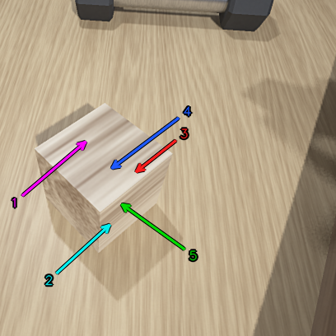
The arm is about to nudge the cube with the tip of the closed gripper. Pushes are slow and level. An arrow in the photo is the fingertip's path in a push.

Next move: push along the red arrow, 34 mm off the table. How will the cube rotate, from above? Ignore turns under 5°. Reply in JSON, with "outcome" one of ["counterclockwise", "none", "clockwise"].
{"outcome": "clockwise"}
